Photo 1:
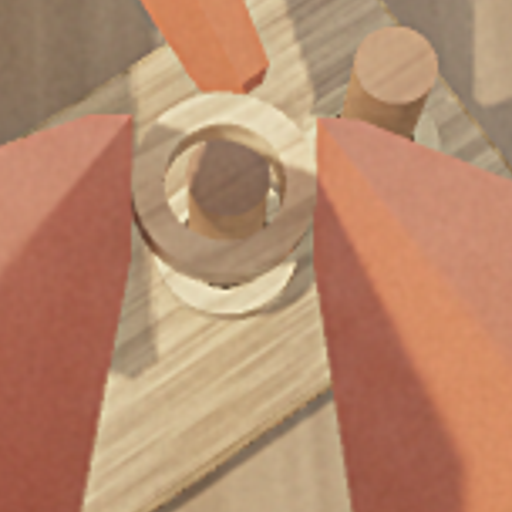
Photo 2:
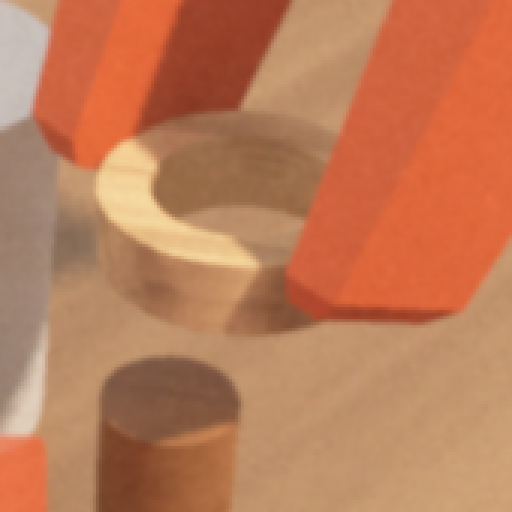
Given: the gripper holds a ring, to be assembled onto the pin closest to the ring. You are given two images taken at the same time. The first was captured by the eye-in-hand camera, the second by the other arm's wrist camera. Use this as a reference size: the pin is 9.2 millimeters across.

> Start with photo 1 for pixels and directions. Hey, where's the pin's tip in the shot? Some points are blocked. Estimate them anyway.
(228, 174)
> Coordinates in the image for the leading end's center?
(221, 195)
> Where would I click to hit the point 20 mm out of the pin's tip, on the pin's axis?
(229, 114)
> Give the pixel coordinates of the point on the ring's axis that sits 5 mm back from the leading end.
(225, 182)
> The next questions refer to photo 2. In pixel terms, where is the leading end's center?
(242, 256)
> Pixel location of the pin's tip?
(170, 400)
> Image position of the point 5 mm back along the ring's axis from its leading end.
(244, 189)
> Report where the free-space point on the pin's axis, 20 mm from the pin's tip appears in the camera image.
(187, 143)
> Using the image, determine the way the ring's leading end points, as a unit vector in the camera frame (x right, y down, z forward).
[-0.07, 0.80, 0.60]
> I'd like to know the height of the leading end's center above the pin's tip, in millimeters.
10
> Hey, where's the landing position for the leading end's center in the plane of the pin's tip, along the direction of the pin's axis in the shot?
(232, 372)
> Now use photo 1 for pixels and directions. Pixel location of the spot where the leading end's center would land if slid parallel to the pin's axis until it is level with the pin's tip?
(221, 220)
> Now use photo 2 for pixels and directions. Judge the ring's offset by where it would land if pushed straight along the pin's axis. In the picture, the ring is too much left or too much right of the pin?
Too much right
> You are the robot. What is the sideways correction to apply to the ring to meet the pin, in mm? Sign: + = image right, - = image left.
-4 mm
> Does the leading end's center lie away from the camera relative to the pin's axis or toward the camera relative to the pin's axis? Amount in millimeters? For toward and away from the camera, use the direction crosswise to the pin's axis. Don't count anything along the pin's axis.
3 mm away
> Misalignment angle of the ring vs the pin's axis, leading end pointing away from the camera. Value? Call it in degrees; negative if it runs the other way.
-2.6
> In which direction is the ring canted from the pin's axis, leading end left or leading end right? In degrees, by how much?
2.8 deg right
